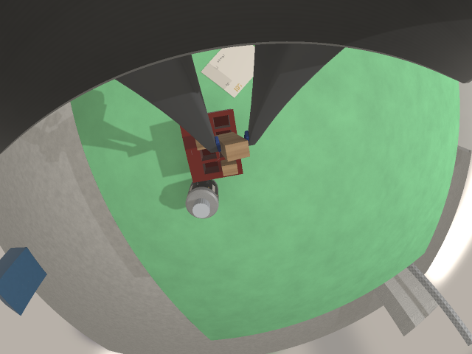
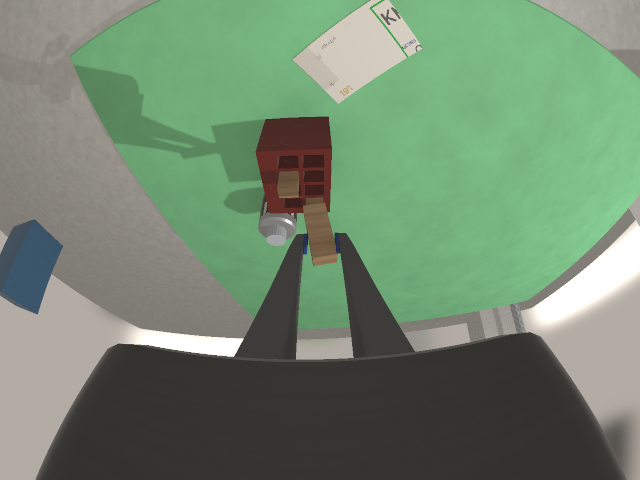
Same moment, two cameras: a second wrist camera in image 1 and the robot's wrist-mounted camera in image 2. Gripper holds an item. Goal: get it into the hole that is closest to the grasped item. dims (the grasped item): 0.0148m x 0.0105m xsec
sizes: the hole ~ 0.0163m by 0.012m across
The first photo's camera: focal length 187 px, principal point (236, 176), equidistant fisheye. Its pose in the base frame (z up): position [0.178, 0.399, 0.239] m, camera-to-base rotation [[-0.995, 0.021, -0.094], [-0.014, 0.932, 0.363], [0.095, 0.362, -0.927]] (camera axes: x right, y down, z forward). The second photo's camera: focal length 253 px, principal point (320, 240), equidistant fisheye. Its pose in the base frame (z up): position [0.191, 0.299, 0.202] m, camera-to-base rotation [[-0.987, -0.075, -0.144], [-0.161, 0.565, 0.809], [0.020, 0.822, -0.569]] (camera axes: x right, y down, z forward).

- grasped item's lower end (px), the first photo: (224, 139)
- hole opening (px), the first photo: (224, 136)
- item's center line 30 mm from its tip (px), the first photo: (233, 147)
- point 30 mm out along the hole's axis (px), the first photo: (225, 142)
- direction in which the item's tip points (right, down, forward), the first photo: [-0.25, -0.36, 0.90]
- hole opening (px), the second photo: (314, 176)
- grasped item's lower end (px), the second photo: (314, 208)
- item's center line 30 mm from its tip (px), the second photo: (322, 246)
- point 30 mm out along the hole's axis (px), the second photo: (314, 204)
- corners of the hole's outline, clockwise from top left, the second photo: (303, 170), (324, 170), (324, 181), (304, 182)
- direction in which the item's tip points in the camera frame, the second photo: [-0.18, -0.83, 0.54]
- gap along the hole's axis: 37 mm
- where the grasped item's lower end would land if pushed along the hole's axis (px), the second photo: (313, 173)
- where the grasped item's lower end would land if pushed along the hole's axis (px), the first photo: (223, 133)
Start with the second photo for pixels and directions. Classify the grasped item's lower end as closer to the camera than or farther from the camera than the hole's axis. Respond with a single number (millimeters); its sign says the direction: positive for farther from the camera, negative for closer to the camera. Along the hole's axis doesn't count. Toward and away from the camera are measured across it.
-3
